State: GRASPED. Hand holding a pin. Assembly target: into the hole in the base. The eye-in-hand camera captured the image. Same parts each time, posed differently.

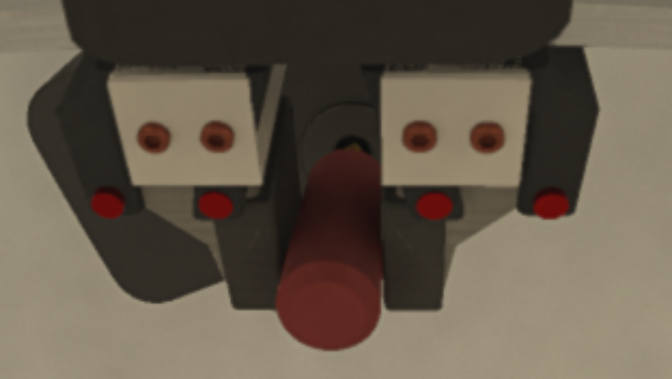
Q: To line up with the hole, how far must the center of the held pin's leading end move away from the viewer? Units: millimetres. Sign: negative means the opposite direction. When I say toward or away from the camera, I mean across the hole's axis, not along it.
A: 3.4
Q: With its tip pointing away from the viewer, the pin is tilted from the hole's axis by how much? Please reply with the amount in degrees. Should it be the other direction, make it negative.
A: 0

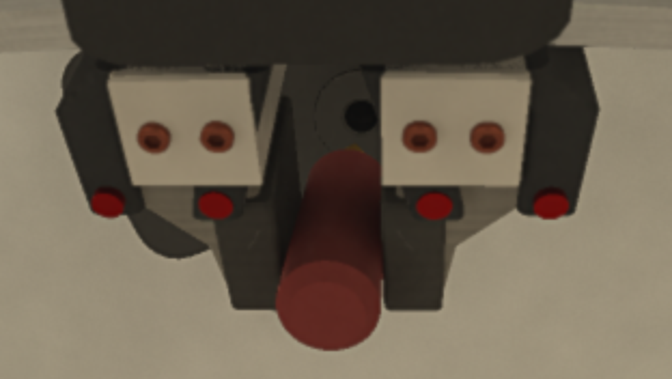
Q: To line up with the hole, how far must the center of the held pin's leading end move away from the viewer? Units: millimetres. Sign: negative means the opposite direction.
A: 1.9
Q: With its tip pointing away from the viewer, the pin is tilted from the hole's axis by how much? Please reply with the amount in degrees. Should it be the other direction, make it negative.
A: 0

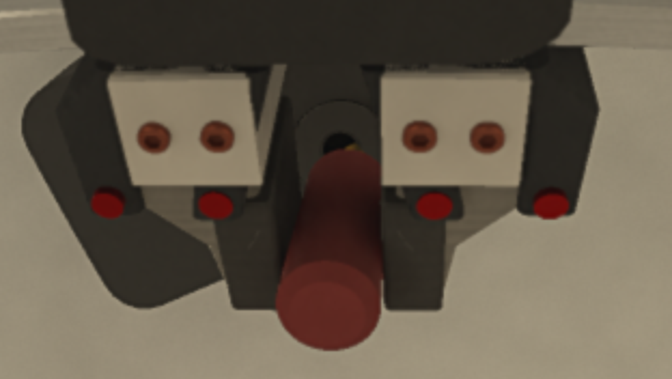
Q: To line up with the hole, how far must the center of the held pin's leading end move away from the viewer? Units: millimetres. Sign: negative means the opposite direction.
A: 4.7
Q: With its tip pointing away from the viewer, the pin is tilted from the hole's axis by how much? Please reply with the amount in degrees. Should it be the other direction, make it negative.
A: -4
